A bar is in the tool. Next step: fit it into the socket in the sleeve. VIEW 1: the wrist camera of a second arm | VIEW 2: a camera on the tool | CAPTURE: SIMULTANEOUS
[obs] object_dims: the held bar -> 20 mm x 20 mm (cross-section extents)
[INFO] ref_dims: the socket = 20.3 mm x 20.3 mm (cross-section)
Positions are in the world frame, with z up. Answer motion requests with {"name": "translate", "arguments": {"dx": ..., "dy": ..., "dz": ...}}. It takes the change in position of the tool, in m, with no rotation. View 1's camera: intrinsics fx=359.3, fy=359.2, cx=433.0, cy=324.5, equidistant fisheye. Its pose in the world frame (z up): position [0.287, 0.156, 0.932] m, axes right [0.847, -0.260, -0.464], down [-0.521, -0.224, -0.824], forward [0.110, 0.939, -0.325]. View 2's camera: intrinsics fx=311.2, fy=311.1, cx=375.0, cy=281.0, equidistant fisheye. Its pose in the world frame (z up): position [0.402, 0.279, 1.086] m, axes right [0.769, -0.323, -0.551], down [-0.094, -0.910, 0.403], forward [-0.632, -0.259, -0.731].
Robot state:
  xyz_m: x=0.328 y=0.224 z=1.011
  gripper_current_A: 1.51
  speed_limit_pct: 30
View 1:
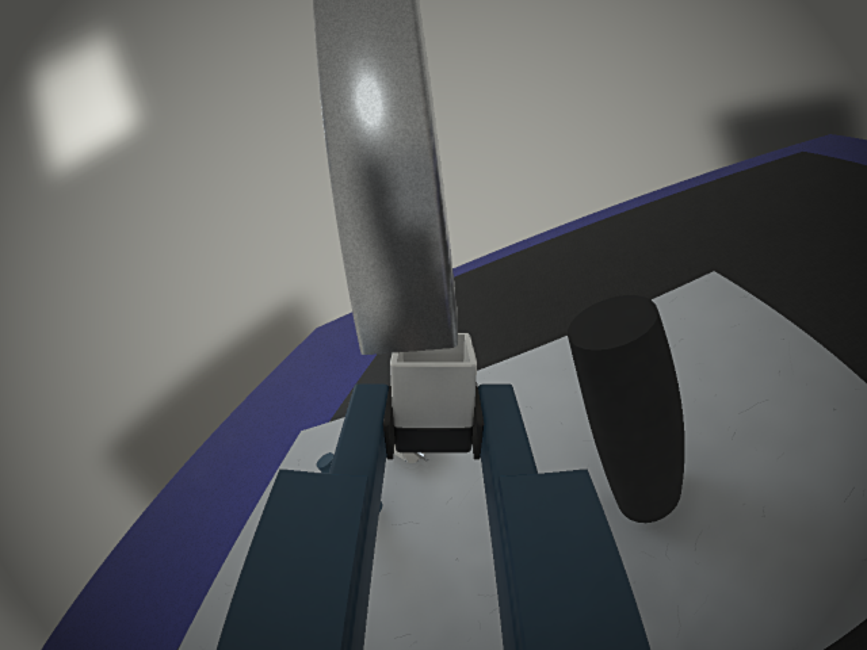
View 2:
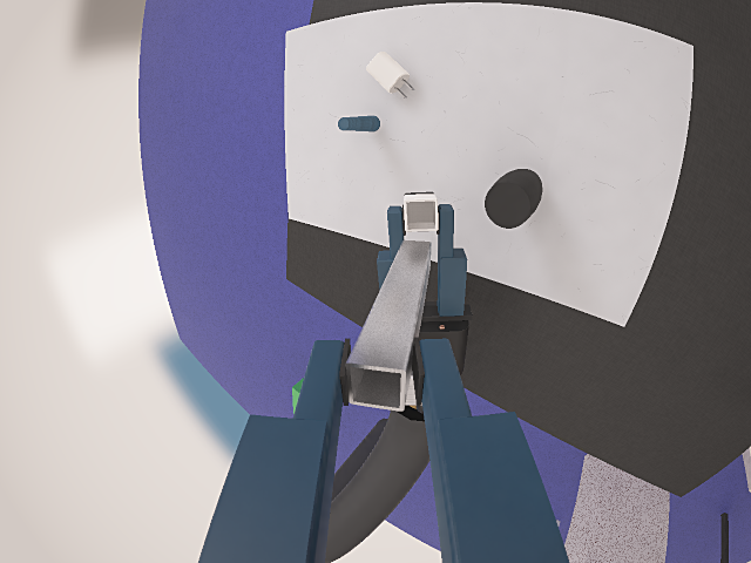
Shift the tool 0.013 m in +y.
{"name": "translate", "arguments": {"dx": 0.000, "dy": 0.013, "dz": 0.000}}
